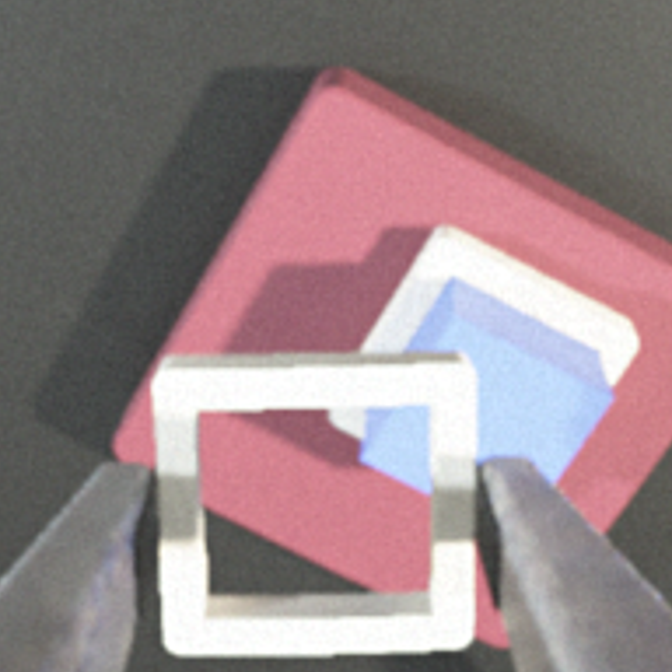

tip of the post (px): [486, 430]
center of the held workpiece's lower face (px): [316, 494]
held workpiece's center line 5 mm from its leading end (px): [316, 512]
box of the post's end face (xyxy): [360, 315, 613, 535]
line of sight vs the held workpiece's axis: 21.4°
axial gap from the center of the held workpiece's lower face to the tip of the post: 29.9 mm
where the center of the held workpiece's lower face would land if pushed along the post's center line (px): [335, 371]
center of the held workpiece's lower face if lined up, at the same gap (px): [496, 560]
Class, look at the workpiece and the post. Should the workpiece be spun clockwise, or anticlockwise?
clockwise
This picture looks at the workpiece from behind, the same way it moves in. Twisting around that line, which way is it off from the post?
Counterclockwise.
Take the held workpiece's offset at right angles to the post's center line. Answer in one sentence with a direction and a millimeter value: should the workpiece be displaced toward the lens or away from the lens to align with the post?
It should be displaced 7.6 mm away from the lens.
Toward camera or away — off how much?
7.6 mm toward the camera.
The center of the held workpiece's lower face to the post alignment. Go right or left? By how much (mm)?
18.5 mm right
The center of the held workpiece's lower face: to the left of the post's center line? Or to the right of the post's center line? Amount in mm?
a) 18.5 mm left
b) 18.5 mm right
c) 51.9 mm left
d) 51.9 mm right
a
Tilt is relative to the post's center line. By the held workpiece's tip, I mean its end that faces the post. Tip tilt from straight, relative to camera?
8.7° away from the camera.
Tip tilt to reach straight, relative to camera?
8.7° toward the camera.
